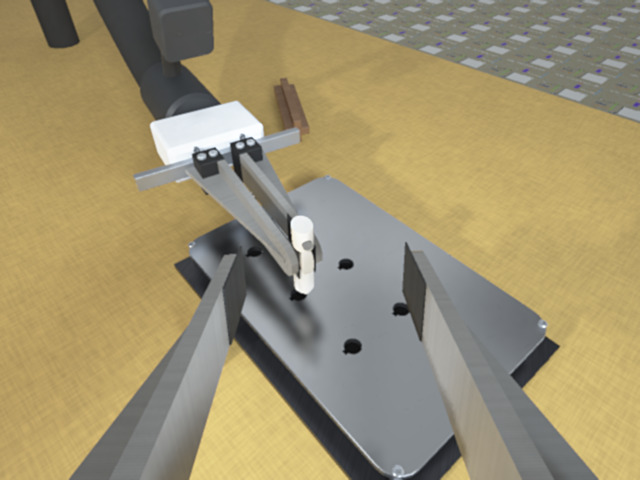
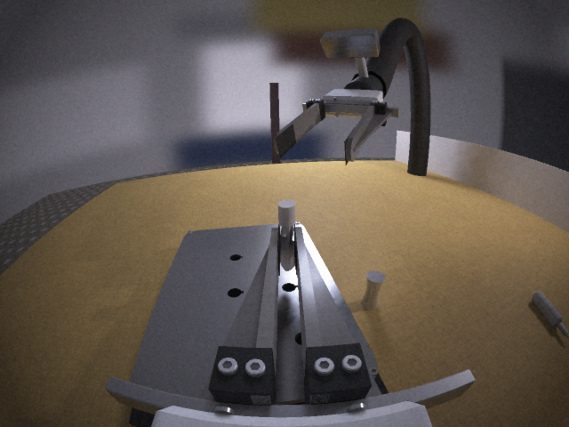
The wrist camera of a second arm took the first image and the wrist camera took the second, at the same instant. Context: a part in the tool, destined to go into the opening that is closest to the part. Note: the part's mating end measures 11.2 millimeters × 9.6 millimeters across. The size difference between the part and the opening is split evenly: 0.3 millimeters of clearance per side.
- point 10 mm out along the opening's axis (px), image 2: [288, 276]
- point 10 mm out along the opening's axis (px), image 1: [298, 283]
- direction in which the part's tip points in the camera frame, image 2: [0.01, 0.91, 0.42]
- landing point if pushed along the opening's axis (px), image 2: [287, 280]
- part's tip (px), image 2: [287, 269]
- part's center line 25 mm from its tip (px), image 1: [304, 260]
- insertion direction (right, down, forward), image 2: [0.02, 0.92, 0.40]
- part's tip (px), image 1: [306, 291]
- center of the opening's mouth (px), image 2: [289, 287]
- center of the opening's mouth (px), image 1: [298, 294]
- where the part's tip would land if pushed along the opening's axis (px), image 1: [306, 302]

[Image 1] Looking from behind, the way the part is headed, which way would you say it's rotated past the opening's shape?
Clockwise.

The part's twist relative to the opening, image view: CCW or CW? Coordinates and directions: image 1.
CW

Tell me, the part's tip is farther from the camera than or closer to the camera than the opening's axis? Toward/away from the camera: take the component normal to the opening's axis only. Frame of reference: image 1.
closer

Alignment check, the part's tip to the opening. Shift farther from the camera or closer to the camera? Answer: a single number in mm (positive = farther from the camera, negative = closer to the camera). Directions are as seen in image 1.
+6.4

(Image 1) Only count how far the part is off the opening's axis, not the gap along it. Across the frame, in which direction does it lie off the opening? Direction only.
right

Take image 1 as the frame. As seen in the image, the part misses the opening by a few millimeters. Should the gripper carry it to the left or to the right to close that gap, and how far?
To the left, 4.5 mm

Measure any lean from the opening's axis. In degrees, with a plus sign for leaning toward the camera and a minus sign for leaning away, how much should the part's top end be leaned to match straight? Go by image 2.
-1.6°

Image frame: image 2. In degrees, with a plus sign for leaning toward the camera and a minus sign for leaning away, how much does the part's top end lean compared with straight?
+1.6°
